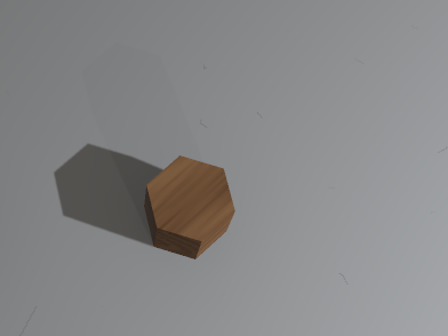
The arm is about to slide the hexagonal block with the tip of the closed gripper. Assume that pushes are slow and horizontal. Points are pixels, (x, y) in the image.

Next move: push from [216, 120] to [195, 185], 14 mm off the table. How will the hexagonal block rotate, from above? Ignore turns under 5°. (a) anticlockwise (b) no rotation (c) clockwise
b
